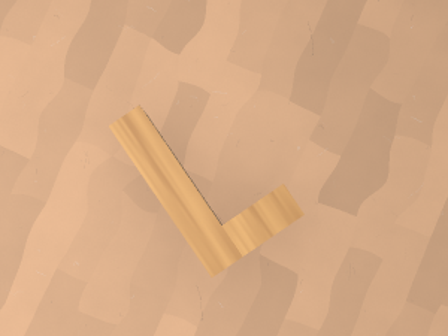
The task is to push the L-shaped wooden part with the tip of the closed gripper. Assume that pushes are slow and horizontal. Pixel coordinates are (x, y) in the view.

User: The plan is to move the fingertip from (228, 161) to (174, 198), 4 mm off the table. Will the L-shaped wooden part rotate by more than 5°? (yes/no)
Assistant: yes
